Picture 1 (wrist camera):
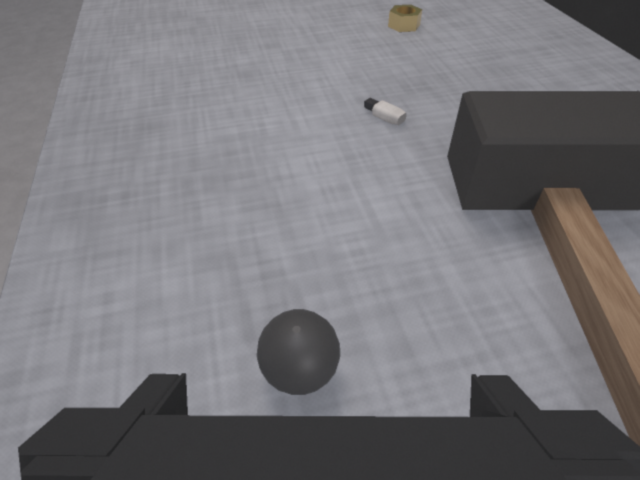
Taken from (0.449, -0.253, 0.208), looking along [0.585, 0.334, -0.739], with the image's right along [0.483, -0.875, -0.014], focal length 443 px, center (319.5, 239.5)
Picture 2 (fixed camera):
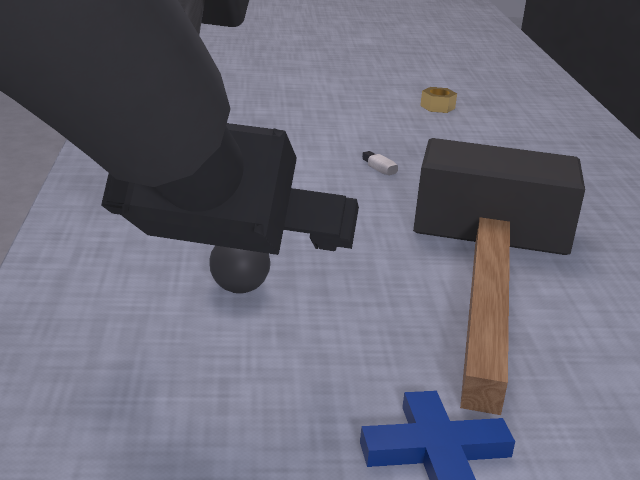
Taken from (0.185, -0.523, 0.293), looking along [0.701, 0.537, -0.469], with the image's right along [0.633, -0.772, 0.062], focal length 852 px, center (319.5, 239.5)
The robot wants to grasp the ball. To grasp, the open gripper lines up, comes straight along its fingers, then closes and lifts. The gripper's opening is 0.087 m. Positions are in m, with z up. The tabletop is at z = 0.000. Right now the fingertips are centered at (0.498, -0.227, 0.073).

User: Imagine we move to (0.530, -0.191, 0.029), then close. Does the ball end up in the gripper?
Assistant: Yes

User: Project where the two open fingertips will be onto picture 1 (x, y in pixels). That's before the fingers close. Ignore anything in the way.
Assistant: (196, 341) and (387, 341)

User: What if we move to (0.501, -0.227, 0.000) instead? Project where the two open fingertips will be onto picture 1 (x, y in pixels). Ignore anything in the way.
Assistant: (231, 462) and (432, 463)

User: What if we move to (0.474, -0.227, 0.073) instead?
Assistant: (133, 472) and (445, 474)
